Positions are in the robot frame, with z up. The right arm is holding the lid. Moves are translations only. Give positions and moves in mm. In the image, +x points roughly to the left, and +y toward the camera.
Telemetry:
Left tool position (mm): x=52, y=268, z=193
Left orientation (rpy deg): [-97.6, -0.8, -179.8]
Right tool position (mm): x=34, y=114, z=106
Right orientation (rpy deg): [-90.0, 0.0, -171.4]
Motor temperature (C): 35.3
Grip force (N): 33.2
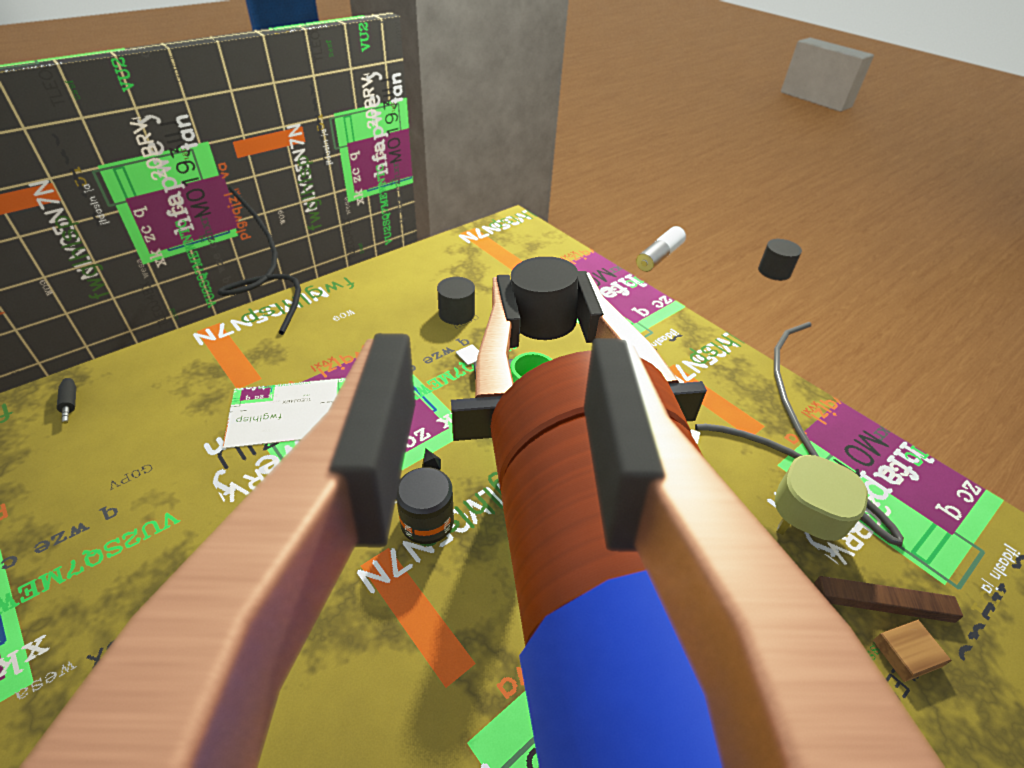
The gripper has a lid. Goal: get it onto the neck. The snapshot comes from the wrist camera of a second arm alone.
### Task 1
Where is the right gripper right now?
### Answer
x=34, y=114, z=106
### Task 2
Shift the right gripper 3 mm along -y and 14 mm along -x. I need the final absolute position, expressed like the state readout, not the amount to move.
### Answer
x=20, y=111, z=106
